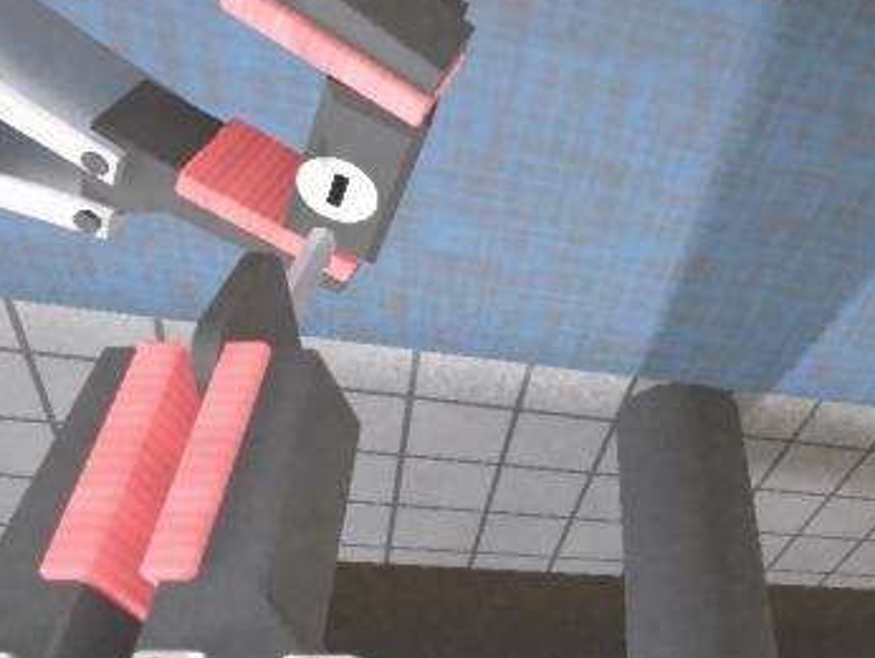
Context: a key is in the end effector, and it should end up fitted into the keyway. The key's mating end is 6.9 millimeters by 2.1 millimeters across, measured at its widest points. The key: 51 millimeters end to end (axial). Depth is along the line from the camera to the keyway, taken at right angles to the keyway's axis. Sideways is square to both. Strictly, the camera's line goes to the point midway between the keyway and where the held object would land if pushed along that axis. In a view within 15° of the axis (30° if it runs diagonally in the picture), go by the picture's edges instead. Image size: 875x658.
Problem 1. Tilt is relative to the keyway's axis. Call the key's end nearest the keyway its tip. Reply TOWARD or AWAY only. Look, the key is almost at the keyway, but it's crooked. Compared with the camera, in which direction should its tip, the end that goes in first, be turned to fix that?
TOWARD

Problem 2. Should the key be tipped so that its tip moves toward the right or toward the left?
Its tip should move toward the left.

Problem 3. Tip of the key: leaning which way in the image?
Right

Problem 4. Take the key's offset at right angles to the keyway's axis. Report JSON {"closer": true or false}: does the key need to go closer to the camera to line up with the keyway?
{"closer": true}

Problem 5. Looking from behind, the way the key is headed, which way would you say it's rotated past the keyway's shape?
Counterclockwise.

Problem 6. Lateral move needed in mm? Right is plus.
-1.3 mm

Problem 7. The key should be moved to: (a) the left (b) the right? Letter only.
a

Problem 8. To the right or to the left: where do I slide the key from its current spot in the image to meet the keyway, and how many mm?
To the left, 1.3 mm
